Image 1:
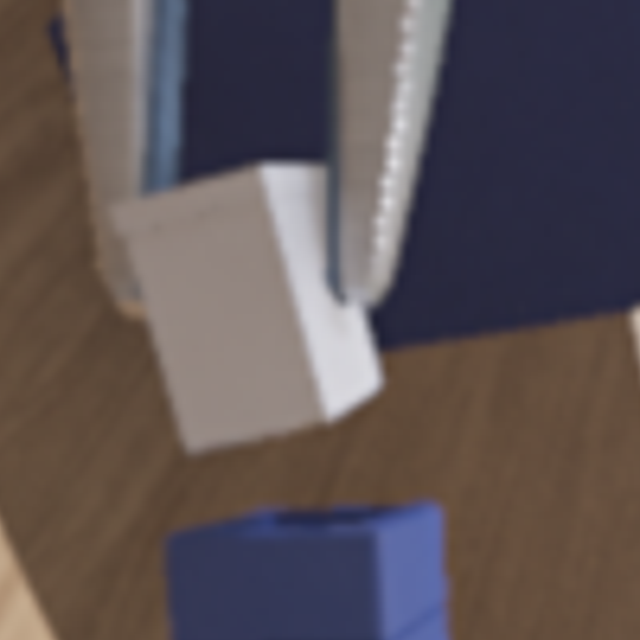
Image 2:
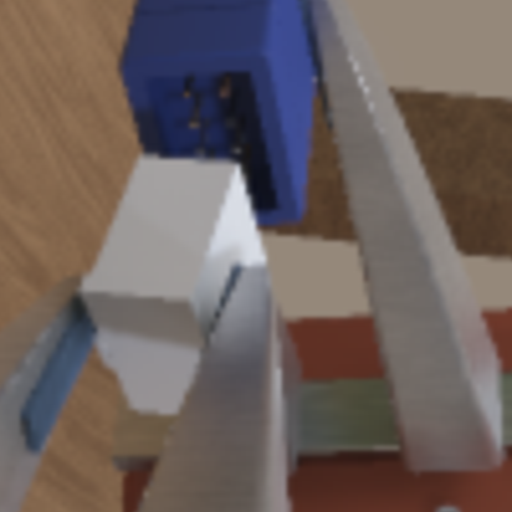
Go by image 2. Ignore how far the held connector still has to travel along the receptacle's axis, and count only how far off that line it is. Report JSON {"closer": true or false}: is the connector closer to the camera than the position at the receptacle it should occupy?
{"closer": false}

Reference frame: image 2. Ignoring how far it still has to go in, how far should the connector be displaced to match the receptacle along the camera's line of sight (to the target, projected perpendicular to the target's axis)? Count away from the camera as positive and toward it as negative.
-3.3 mm

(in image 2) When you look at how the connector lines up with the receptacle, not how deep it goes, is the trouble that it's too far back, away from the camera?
Yes

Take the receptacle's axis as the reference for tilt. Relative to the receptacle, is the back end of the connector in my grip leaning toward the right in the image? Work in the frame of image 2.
No

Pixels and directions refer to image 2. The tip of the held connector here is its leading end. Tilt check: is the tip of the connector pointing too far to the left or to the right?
right

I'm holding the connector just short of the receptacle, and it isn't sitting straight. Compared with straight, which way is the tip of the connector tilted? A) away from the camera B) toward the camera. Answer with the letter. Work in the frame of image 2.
B
